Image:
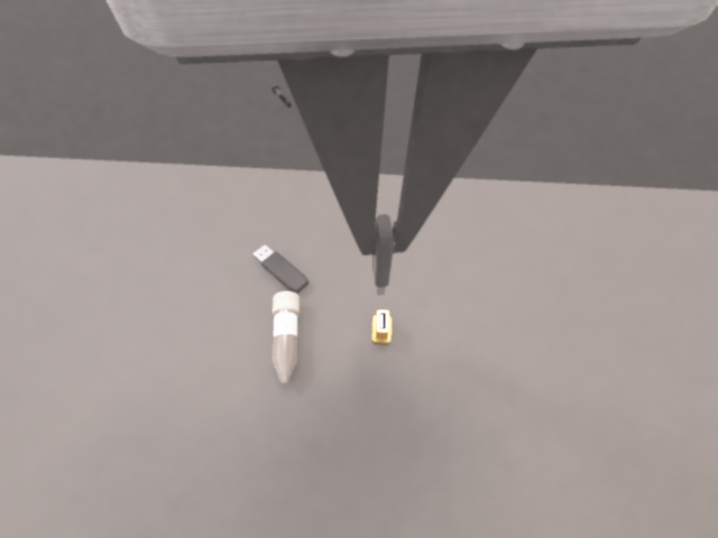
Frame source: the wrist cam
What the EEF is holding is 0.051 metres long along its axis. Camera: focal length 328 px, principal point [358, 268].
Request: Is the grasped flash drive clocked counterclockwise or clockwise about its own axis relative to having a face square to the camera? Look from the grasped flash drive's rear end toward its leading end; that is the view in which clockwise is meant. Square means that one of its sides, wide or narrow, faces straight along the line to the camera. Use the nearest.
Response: counterclockwise

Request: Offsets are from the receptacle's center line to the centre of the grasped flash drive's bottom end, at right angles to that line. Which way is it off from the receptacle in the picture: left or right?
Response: Left

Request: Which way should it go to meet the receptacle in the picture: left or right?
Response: Right

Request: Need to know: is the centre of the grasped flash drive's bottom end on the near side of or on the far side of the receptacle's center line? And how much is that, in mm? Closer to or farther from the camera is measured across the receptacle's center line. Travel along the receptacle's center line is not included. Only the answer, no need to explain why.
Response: far side, 2.7 mm

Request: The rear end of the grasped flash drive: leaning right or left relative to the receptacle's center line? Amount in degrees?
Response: 0°

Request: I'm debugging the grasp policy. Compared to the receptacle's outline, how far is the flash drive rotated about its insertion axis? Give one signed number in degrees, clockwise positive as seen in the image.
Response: -10°

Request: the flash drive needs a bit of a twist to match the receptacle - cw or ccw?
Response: cw

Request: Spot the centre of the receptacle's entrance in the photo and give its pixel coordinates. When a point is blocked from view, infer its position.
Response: [382, 320]

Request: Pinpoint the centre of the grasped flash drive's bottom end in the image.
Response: [379, 285]

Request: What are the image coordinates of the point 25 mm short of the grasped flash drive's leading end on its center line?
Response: [381, 260]

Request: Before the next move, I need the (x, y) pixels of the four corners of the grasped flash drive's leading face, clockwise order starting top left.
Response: [374, 277], [381, 276], [384, 294], [376, 295]

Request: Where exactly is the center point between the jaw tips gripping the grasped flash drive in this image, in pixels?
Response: [382, 250]

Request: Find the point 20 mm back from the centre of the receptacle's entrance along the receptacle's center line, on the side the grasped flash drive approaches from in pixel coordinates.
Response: [384, 307]

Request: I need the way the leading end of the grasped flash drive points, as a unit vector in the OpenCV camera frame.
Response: [0.01, 0.55, 0.84]

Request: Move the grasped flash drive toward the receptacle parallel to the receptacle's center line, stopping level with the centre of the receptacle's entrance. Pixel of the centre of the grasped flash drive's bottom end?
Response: [376, 316]

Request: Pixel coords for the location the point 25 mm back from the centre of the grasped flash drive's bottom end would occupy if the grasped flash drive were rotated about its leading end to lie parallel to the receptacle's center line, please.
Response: [381, 260]

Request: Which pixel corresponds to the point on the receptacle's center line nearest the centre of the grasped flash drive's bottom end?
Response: [386, 290]
